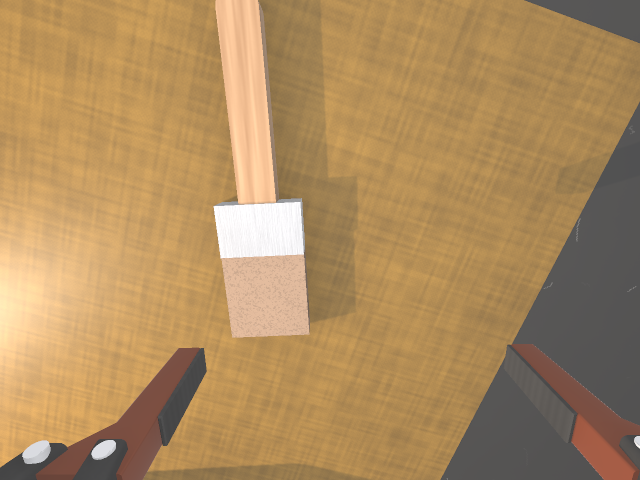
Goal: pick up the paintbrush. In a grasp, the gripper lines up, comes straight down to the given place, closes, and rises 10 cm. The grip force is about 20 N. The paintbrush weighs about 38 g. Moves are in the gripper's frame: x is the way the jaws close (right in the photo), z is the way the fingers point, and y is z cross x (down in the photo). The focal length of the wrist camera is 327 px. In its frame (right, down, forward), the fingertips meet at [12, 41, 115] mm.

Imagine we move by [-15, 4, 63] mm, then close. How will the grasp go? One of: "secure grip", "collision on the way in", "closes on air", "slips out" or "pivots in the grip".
secure grip
